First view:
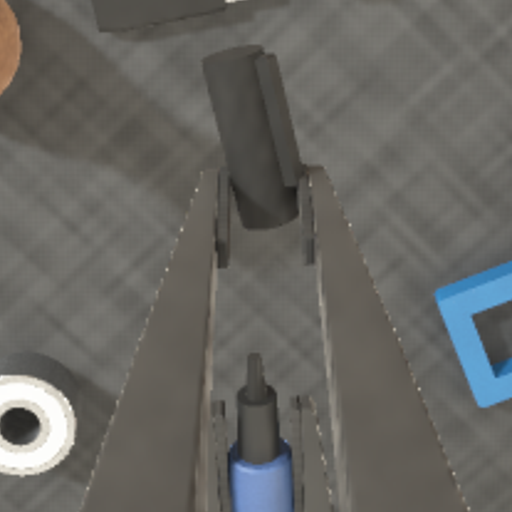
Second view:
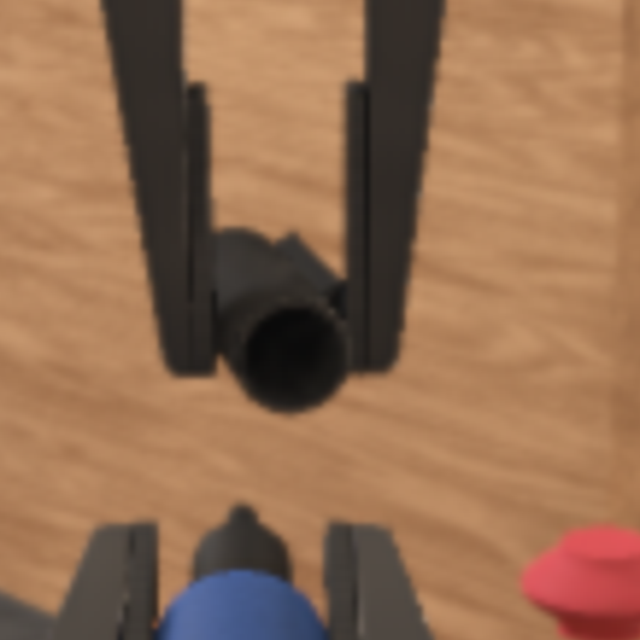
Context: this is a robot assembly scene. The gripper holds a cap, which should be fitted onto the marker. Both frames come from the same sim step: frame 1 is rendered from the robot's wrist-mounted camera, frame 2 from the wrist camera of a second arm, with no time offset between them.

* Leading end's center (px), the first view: (271, 218)
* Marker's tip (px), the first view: (254, 356)
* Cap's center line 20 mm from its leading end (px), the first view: (246, 116)
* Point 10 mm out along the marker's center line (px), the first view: (252, 311)
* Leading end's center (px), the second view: (293, 356)
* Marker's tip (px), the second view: (242, 517)
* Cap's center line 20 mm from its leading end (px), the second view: (254, 306)
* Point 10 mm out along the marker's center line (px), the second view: (243, 468)
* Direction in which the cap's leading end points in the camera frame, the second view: [0.18, 0.29, -0.94]
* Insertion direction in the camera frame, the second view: [0.00, 0.41, -0.91]
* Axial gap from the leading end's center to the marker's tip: 30.8 mm
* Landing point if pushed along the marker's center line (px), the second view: (298, 494)
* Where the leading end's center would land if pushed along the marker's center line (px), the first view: (278, 360)
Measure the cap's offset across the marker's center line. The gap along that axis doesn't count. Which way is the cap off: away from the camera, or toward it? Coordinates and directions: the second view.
toward
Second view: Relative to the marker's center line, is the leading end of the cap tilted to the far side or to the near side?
Near side
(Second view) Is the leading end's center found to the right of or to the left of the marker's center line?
Right
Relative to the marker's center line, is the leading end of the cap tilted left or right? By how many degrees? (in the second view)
11 degrees right
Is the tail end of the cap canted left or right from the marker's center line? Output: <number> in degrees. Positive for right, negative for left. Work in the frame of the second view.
-11
